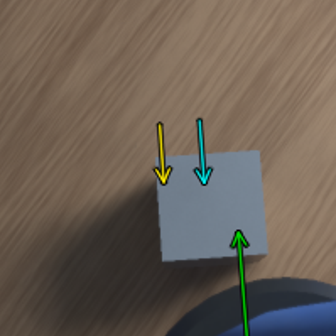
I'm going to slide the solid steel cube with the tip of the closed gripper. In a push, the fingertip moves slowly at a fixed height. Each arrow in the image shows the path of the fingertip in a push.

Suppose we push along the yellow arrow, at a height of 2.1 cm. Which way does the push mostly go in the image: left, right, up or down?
down

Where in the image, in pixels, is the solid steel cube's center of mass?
[209, 212]

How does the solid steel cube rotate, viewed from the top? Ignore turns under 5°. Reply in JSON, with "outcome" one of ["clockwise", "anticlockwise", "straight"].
{"outcome": "anticlockwise"}
